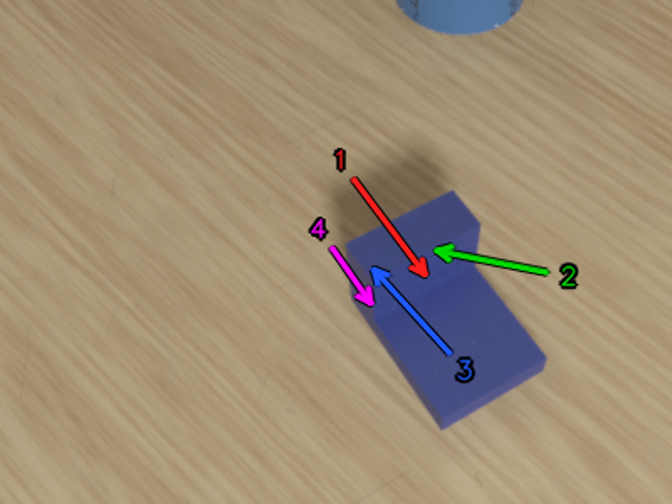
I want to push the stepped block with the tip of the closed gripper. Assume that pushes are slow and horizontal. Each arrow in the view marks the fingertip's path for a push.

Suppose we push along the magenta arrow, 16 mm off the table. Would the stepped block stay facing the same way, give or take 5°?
No
